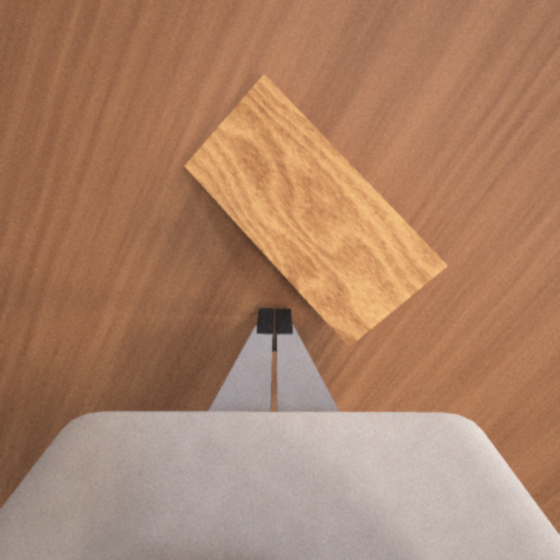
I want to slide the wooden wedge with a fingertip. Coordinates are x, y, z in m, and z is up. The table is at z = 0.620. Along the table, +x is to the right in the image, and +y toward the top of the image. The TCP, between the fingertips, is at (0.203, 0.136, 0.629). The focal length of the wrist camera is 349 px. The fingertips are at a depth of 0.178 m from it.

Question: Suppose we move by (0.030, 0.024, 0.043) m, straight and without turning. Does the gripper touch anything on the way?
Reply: Yes.
